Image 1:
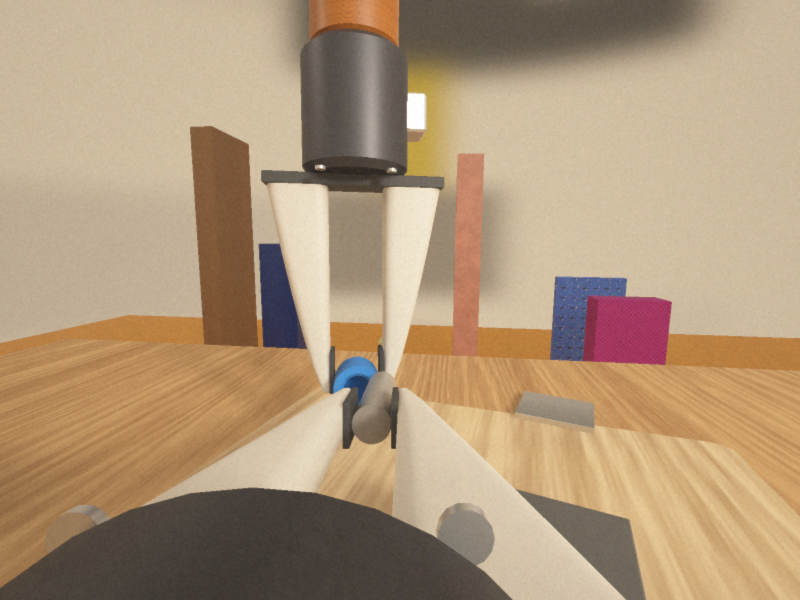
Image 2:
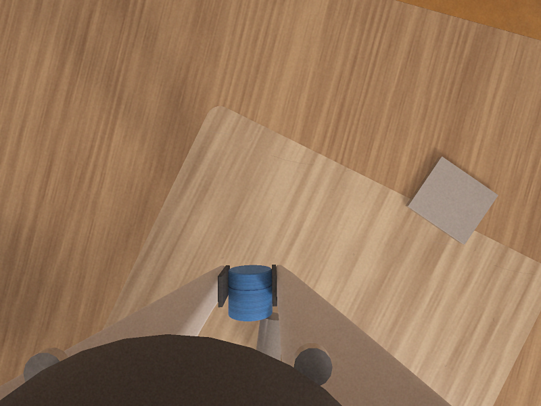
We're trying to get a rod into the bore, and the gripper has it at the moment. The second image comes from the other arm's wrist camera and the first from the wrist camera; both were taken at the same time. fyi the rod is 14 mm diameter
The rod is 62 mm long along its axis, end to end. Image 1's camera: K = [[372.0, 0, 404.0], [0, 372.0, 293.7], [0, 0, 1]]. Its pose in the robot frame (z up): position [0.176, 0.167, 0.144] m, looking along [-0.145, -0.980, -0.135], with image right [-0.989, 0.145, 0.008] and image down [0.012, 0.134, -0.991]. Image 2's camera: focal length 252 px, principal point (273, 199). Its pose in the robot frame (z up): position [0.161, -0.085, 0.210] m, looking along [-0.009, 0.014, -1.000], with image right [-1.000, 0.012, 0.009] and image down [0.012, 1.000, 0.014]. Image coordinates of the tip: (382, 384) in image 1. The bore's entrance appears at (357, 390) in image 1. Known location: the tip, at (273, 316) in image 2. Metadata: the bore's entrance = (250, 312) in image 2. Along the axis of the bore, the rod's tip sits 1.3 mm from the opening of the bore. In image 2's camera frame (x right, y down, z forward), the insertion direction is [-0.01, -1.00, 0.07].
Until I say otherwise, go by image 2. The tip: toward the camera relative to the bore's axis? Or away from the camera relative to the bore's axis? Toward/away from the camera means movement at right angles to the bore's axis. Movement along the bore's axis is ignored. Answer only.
toward
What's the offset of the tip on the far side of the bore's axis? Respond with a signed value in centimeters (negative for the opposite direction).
-0.3
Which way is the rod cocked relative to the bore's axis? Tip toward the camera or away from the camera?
away
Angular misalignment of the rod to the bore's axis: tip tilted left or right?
right
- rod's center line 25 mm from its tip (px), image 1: (378, 397)
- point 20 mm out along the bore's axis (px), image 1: (358, 403)
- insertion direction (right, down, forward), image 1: [-0.14, -0.05, 0.99]
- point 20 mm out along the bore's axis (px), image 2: (250, 349)
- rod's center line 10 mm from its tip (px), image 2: (270, 335)
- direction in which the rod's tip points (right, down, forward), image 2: [0.13, -0.98, 0.14]
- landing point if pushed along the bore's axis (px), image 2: (273, 313)
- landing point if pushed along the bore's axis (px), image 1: (381, 384)
